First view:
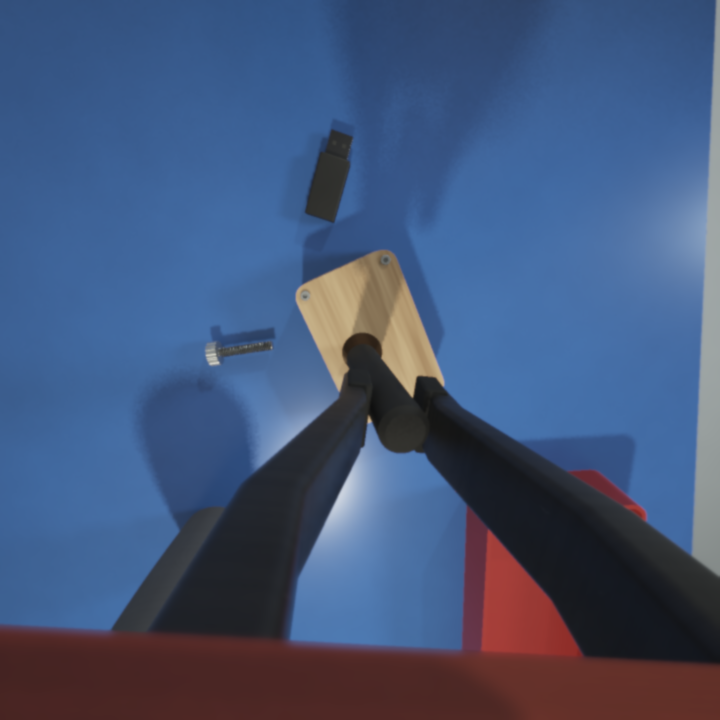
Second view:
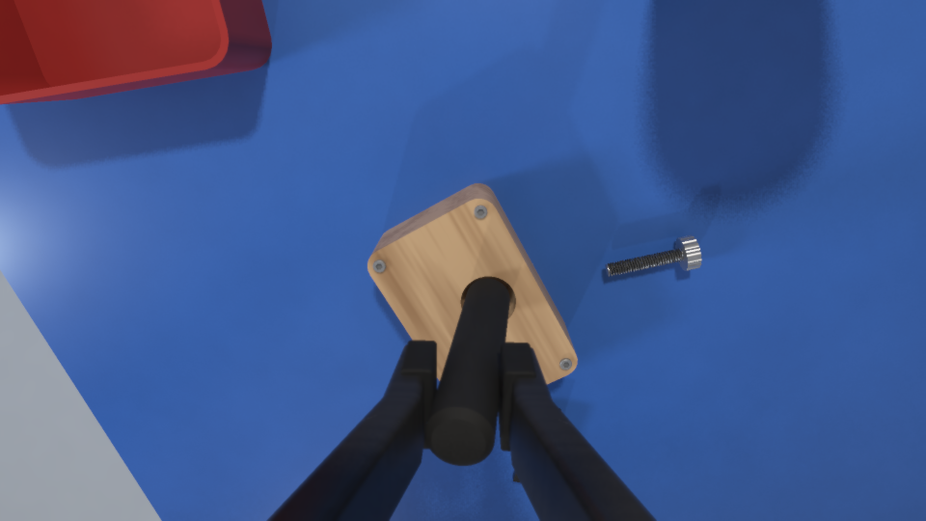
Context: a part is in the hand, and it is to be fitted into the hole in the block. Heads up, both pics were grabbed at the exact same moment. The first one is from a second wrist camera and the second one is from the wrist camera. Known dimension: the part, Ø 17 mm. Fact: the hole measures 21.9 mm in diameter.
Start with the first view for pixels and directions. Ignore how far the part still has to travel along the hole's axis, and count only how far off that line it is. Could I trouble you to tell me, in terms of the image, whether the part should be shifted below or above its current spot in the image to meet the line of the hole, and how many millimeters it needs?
Above, 3.0 mm
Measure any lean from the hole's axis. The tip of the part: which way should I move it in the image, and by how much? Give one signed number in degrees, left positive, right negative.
-6°
